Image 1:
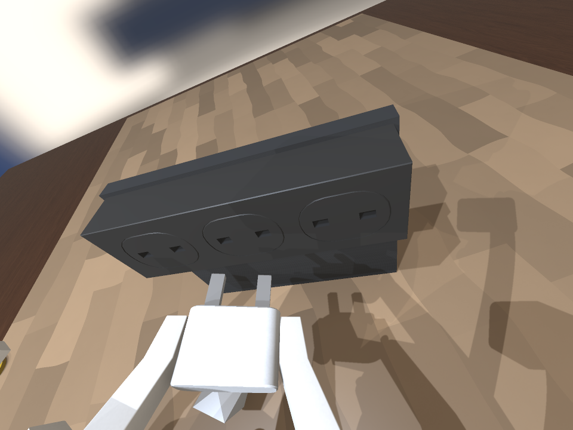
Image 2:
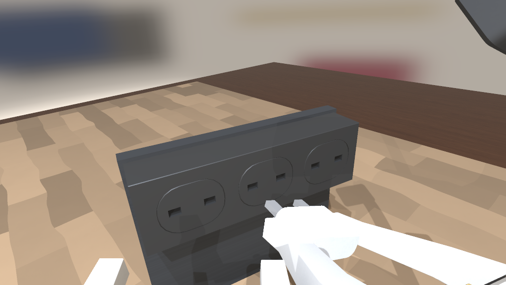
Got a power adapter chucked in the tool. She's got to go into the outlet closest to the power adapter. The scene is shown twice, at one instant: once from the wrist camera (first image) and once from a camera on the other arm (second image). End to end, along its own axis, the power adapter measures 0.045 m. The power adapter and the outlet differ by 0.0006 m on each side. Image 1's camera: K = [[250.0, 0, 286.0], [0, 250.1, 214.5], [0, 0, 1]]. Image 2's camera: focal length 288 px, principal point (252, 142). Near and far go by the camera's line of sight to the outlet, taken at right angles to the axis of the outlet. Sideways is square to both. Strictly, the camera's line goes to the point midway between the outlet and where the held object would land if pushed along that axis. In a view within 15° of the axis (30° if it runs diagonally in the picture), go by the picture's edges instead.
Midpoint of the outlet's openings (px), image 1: (243, 237)
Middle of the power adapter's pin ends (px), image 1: (242, 275)
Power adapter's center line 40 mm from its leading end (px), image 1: (227, 372)
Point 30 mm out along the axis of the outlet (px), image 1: (234, 292)
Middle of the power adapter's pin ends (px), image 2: (283, 202)
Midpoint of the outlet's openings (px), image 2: (267, 182)
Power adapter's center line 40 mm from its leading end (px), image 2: (326, 242)
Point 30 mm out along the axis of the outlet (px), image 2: (292, 205)
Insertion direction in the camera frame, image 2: [-0.46, -0.36, 0.81]
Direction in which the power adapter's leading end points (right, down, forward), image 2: [-0.47, -0.35, 0.81]
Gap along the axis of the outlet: 2.0 cm
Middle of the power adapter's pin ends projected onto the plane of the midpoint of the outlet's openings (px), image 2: (267, 186)
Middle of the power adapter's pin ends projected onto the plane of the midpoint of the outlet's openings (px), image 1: (247, 241)
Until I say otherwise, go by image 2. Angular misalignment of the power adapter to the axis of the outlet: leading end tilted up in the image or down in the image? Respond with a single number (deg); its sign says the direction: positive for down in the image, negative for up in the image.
1
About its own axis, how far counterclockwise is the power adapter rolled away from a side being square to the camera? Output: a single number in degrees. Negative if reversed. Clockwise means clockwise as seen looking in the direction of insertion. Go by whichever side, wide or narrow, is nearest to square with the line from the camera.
34
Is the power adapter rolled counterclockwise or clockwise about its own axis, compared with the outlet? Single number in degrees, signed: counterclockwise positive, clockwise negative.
-20
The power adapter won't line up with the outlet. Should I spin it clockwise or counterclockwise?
Spin it 20° counterclockwise.
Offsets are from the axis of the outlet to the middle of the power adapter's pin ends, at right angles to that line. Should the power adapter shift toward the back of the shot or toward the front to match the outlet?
Toward the front
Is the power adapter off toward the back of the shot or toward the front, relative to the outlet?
Toward the back
